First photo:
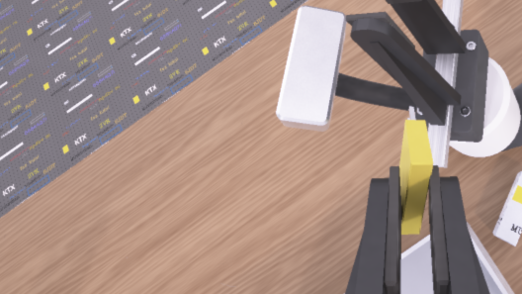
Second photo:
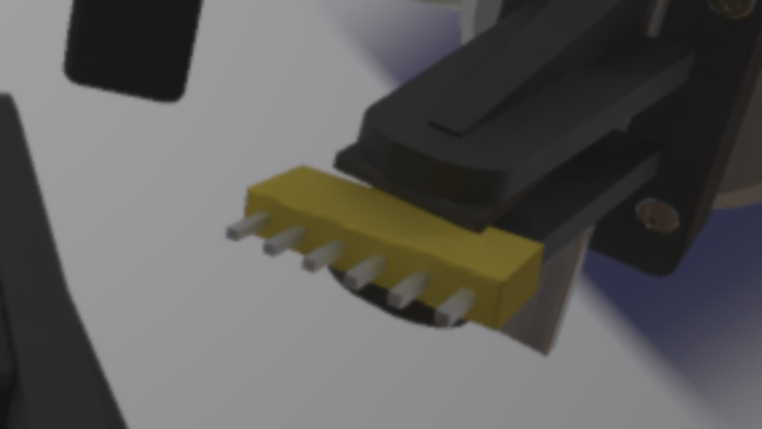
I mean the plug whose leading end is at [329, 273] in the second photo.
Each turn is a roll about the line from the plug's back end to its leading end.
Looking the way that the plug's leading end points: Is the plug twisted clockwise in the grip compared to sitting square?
Yes

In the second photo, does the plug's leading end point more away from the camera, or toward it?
Toward

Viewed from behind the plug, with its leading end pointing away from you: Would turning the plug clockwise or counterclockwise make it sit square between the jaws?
Counterclockwise

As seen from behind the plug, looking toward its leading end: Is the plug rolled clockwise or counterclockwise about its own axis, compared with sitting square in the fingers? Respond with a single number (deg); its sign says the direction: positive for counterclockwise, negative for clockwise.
-8

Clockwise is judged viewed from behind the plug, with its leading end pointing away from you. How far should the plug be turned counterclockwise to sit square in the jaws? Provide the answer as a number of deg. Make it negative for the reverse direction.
8
